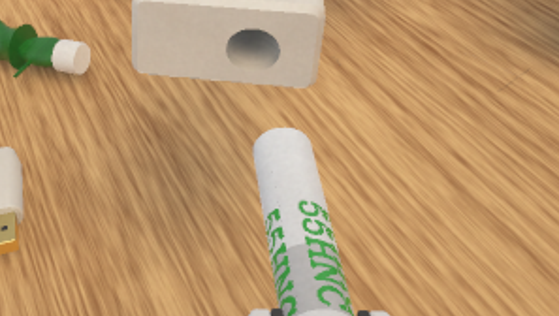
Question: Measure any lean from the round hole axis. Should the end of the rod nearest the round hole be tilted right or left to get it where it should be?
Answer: right
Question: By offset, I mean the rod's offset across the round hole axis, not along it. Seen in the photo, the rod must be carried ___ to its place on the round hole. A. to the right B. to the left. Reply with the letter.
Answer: B
